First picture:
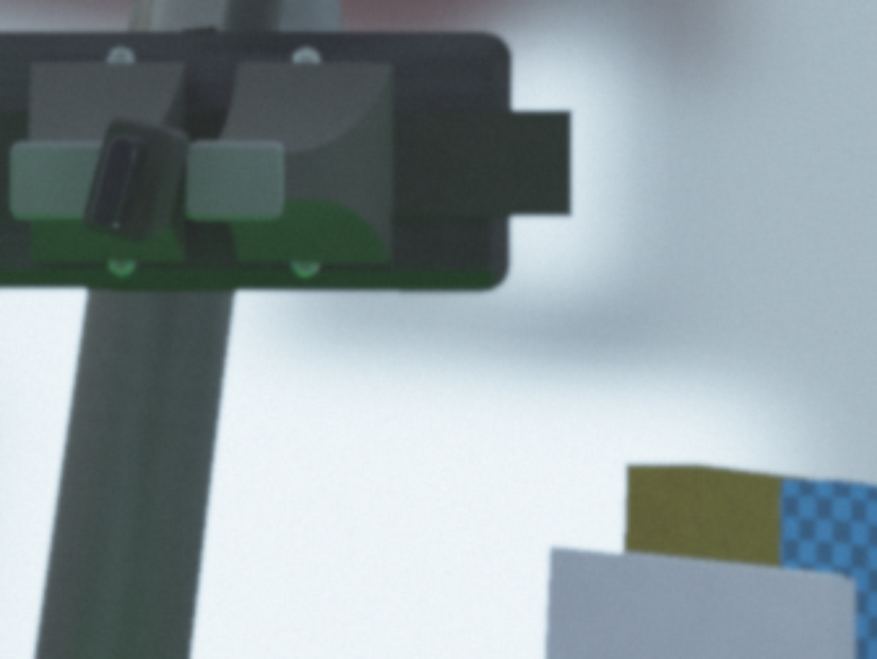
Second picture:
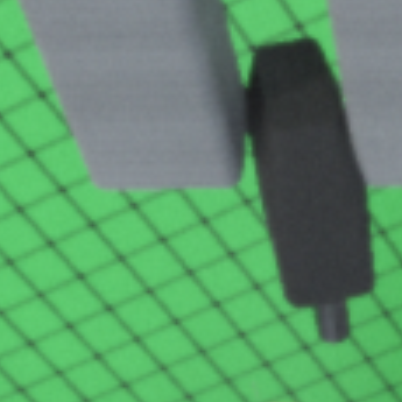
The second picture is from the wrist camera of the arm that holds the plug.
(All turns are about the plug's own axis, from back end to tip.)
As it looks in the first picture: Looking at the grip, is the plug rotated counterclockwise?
no
